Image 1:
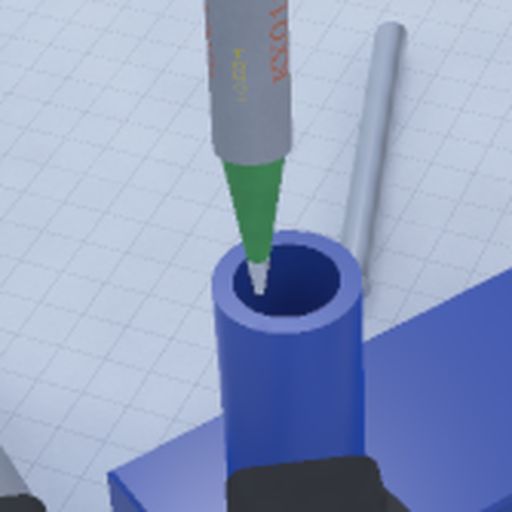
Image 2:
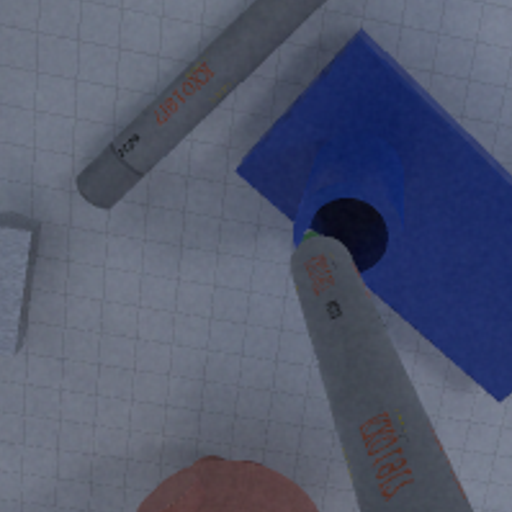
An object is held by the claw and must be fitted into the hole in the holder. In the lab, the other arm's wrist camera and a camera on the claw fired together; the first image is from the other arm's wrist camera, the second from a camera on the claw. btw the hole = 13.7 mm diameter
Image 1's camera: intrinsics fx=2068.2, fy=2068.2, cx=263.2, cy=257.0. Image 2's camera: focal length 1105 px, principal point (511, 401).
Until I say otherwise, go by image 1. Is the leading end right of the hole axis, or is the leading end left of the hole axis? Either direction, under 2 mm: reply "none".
Left
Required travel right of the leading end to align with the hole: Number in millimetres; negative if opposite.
3.4
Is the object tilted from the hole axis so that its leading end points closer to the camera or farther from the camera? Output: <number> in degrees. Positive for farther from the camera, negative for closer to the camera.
-10
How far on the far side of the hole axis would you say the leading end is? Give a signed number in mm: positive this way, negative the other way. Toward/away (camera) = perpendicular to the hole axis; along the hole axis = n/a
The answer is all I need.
-5.8
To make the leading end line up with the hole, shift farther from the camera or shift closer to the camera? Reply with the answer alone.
Farther
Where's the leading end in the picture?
(259, 292)
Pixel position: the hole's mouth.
(286, 280)
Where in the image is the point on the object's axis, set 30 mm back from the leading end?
(249, 73)
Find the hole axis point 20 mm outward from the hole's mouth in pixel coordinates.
(280, 157)
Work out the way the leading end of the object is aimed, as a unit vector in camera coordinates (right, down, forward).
[0.04, 0.85, 0.53]
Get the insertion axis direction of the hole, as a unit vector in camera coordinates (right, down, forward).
[0.05, 0.74, 0.67]
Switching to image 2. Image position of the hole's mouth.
(348, 236)
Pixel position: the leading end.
(308, 232)
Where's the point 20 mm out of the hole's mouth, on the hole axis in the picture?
(342, 273)
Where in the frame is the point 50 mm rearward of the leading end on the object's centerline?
(345, 329)
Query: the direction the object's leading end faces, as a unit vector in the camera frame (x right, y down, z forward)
[-0.26, -0.39, 0.88]
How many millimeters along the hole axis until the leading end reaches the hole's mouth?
3.6 mm
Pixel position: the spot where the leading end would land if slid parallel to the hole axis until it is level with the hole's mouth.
(310, 226)
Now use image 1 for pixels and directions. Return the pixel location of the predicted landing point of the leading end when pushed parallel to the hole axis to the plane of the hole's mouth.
(261, 314)
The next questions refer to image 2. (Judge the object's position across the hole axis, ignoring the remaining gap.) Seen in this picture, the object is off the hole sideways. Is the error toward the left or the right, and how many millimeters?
Toward the left, 6.8 mm
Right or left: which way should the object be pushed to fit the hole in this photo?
It should be pushed to the right.
